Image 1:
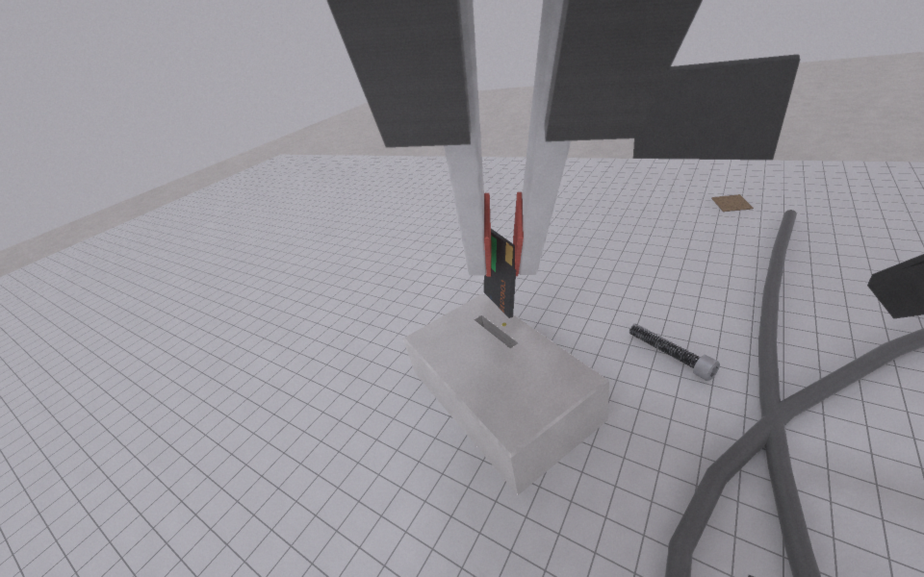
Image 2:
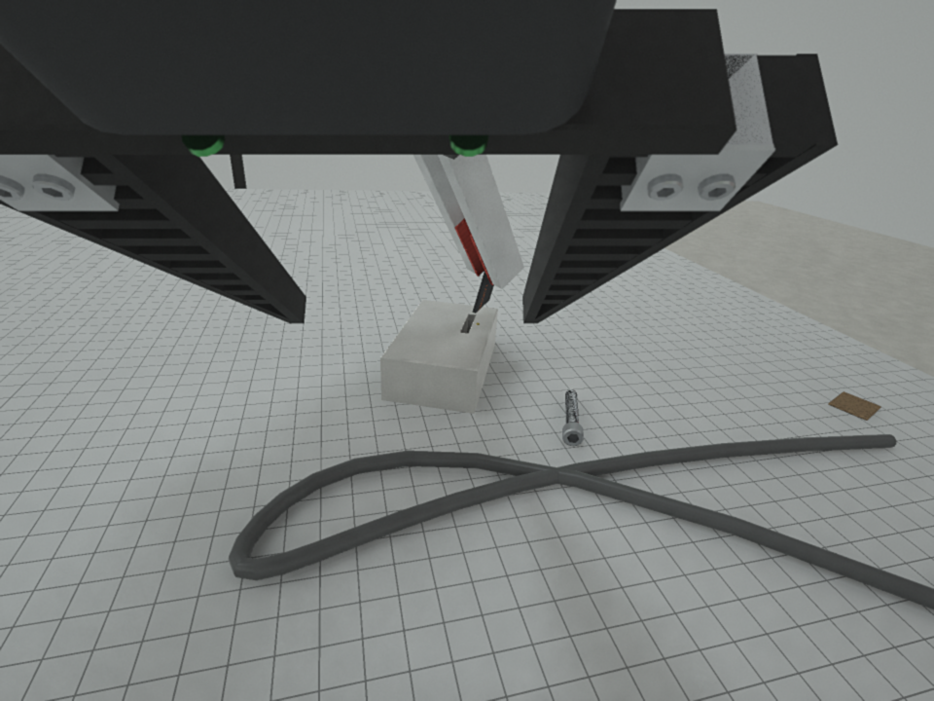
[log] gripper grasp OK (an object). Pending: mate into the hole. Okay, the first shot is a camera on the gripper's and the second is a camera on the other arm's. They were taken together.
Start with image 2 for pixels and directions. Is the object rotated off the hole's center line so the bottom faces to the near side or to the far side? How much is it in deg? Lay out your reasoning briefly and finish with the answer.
If it were straight, the object would be seen about 68° from end-on
It's seen about 67° from end-on
Its tail end leans 68 - 67 = 1° to the near side, so its bottom points to the far side
So: 1° to the far side
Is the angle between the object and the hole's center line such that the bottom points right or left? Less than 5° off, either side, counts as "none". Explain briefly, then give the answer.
Bottom at [481, 306]
10 mm back along its center line: [486, 289]
If it were straight, that would be at [482, 289]
The difference has a component of 3.7 px right
At about 1.86 px/mm, that's 3.7 / 1.86 = 2.0 mm
Its tail end leans asin(2.0 / 10) = 12° that way, so its bottom points left
So: Left
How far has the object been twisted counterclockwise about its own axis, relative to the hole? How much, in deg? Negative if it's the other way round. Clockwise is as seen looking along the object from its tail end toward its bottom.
-10
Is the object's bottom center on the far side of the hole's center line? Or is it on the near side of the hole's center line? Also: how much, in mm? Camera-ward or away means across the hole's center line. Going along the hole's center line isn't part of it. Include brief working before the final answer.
Image 2: bottom at [481, 306], hole at [468, 323]
Image 1: bottom at [497, 304], hole at [495, 330]
Let g be the gap along the axis, d the offset away from image 2's camera, and s the offset to the right in image 2
s ≈ 6.3 mm
In image 2 it looks 9.6 mm out along the axis: 0.91 g + 0.4 d - 0.01 s = 9.6
In image 1 it looks 3.1 mm across the axis (right is positive): -0.63 d + 0.78 s = 3.1
Solving: g = 9.4 mm, d = 2.9 mm
So: 2.9 mm to the far side
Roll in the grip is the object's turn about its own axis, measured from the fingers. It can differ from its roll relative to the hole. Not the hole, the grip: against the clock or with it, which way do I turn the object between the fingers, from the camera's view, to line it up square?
with
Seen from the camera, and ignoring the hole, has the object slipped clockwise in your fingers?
No
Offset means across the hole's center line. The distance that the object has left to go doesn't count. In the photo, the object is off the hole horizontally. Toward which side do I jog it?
The left side
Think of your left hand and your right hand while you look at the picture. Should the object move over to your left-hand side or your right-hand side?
It should move over to the left-hand side.
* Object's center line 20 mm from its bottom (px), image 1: [499, 263]
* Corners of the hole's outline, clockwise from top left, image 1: [473, 319], [481, 314], [518, 342], [510, 348]
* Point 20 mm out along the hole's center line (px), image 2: [470, 288]
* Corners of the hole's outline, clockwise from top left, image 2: [468, 313], [476, 314], [468, 333], [460, 332]
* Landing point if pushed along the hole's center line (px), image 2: [479, 321]
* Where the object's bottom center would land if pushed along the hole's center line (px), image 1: [500, 320]
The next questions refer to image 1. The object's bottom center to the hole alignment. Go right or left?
Left
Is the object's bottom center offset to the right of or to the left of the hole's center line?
Right
